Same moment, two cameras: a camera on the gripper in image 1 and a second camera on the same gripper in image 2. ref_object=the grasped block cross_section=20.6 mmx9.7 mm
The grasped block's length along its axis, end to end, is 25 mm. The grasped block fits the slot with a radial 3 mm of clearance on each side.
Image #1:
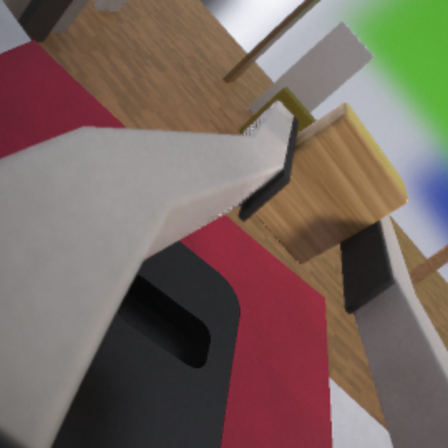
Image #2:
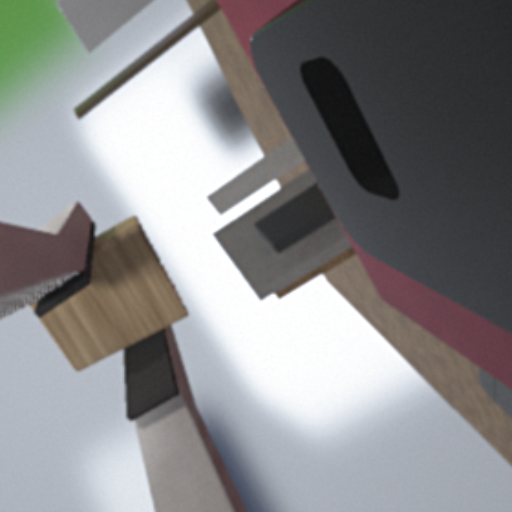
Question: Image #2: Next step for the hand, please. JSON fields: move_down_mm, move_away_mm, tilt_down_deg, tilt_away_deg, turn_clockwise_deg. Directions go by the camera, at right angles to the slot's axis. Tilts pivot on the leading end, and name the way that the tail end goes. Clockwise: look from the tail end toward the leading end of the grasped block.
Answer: {"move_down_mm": -1.5, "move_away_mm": -1.9, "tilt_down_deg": 6, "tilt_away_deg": 4, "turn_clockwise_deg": -3}
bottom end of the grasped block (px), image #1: (272, 218)
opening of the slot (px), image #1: (165, 321)
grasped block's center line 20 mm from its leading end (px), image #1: (356, 164)
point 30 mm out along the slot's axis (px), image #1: (251, 251)
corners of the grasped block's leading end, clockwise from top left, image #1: (244, 172), (303, 241), (300, 265), (235, 192)
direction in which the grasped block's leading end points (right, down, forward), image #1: [-0.81, 0.52, 0.29]
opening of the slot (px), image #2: (348, 131)
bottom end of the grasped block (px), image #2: (162, 264)
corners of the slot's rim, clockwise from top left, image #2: (293, 64), (332, 53), (407, 204), (359, 190)
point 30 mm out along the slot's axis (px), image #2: (194, 234)
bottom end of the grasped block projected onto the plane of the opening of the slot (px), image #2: (349, 141)
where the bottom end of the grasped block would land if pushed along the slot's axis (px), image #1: (160, 312)

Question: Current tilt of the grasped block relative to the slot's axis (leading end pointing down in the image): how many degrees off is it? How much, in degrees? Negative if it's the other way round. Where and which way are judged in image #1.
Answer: -7

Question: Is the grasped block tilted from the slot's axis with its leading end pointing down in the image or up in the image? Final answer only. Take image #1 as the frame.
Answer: up
